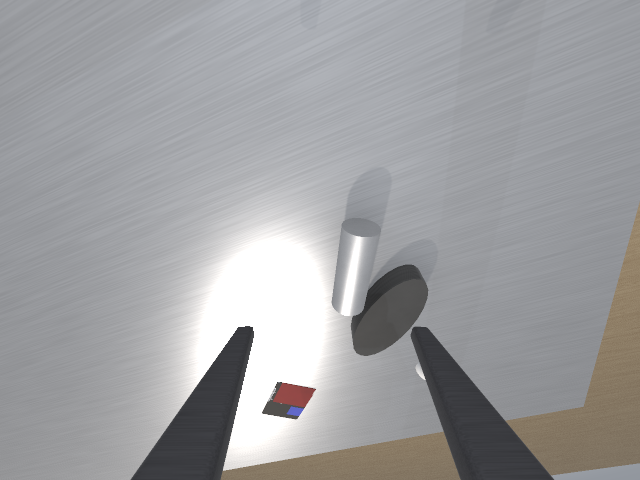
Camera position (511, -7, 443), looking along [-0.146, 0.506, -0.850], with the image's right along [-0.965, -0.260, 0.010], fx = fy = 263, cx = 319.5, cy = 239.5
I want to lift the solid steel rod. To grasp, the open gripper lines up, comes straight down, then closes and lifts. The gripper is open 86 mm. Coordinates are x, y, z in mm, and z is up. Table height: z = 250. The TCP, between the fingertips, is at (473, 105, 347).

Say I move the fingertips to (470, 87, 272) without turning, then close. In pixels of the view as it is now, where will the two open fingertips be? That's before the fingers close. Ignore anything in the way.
(280, 234) and (394, 235)

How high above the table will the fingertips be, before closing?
22 mm

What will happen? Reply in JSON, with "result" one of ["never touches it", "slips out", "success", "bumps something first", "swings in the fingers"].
{"result": "slips out"}
